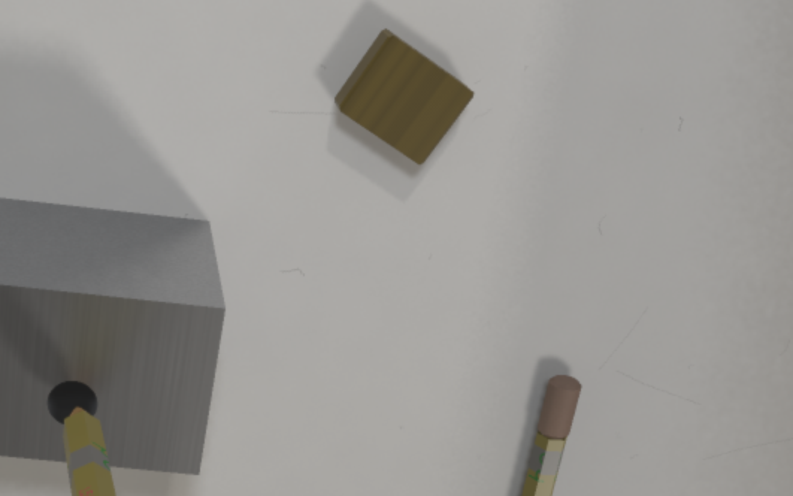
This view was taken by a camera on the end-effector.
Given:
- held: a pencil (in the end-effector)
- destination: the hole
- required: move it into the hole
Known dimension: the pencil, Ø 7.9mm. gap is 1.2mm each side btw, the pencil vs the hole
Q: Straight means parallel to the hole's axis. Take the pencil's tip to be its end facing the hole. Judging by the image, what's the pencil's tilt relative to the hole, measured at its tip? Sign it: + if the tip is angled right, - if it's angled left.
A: -6°
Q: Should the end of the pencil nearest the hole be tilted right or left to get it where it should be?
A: right
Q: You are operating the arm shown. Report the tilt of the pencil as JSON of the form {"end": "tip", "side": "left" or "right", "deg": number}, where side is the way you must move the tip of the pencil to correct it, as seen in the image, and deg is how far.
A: {"end": "tip", "side": "right", "deg": 6}
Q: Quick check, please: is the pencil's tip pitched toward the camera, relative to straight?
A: No
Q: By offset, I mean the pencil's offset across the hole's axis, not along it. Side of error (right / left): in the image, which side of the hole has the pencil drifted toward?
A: Right
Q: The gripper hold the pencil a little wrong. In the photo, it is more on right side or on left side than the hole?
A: Right side
